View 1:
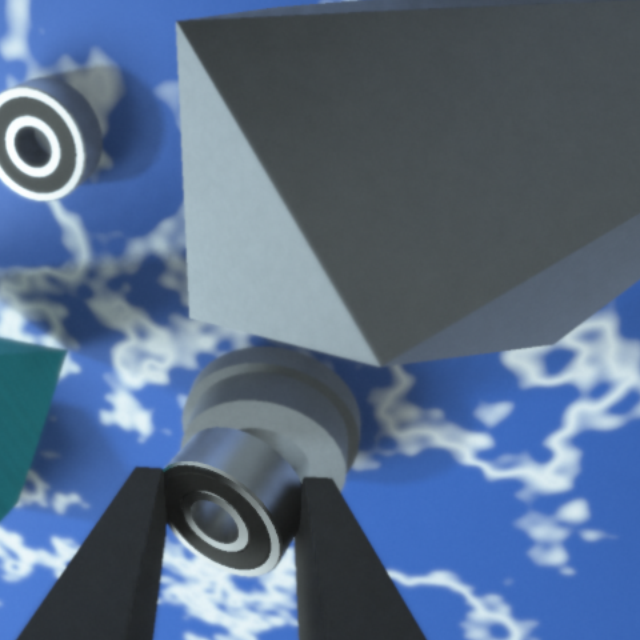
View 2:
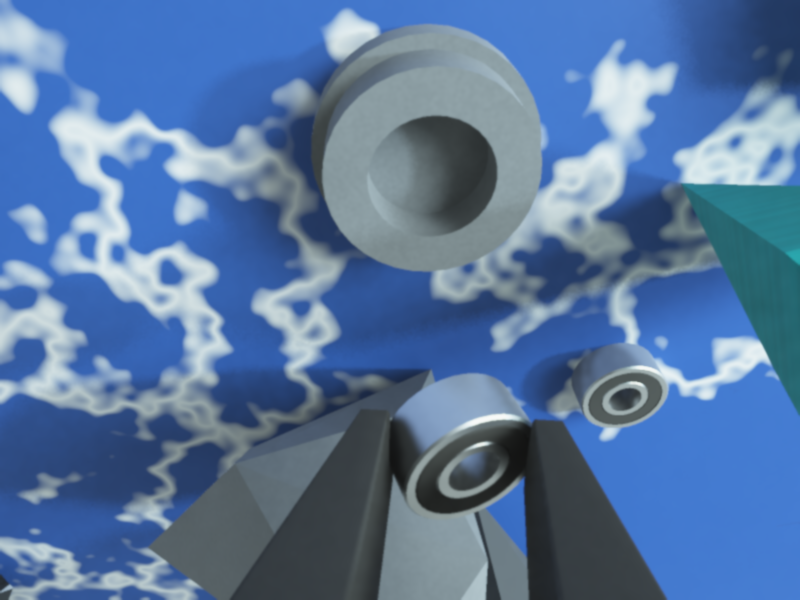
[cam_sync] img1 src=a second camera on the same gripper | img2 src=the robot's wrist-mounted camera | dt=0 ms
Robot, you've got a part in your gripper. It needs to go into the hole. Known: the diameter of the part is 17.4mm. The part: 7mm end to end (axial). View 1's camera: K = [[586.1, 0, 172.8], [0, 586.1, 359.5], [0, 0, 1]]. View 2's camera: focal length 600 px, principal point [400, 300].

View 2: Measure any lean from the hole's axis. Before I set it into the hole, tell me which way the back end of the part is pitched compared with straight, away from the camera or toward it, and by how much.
Away from the camera by 4°
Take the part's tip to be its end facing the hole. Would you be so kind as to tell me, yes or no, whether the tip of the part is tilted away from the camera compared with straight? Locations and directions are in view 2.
No
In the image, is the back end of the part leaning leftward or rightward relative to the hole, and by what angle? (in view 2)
Rightward, 17°
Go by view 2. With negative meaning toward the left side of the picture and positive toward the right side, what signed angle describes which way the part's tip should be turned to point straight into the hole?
+17°
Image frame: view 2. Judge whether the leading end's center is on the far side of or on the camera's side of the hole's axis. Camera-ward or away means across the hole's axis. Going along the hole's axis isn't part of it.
Far side
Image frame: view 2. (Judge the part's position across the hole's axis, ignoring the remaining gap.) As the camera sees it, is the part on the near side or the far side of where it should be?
the far side
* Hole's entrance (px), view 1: [260, 465]
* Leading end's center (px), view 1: [242, 483]
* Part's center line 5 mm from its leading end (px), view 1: [223, 509]
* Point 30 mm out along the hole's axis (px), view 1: [226, 613]
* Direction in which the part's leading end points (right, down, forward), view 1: [0.54, -0.49, 0.68]
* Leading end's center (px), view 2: [448, 426]
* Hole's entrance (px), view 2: [432, 179]
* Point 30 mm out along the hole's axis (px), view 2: [464, 312]
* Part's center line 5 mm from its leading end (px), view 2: [465, 457]
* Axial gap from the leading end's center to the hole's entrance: 25 mm
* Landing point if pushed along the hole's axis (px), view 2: [428, 306]
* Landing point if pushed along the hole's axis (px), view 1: [271, 370]
